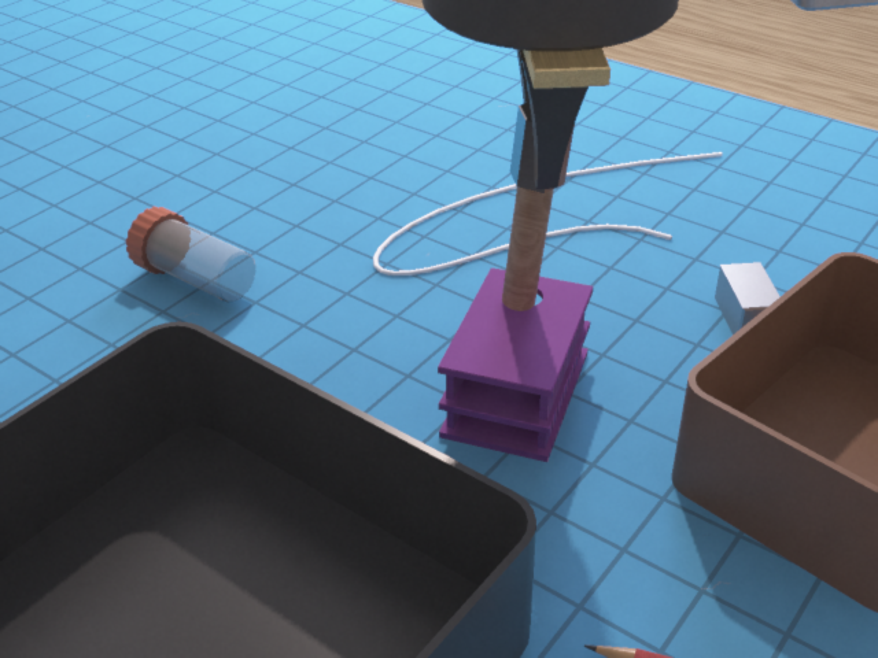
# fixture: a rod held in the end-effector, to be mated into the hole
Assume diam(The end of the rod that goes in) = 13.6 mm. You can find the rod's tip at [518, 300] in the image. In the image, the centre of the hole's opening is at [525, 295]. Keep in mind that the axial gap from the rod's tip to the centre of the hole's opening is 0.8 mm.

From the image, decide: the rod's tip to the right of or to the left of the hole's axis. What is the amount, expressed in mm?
2.6 mm left
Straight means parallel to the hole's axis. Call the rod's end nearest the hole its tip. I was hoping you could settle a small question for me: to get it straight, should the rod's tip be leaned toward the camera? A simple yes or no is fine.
Yes
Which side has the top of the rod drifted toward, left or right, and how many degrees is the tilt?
Right, 5°
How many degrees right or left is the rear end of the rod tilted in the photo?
5° right.
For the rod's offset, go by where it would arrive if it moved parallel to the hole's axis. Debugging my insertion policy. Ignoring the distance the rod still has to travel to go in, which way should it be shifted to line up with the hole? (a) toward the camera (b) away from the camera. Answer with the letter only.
b
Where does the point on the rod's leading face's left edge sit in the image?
[501, 298]
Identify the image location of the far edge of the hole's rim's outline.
[525, 285]
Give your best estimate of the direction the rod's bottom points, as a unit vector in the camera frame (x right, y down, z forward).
[-0.07, 0.76, 0.65]
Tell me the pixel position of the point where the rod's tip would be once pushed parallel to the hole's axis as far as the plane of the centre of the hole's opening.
[518, 301]
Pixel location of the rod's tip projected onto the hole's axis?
[525, 294]
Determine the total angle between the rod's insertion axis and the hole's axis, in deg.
5
